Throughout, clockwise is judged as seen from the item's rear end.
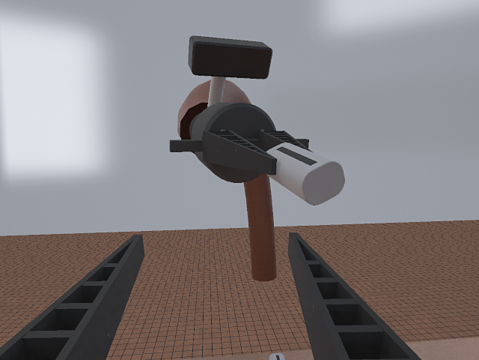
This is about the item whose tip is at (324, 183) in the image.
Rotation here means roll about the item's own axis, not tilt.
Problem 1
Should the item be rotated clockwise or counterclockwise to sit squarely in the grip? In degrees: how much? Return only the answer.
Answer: 24° counterclockwise
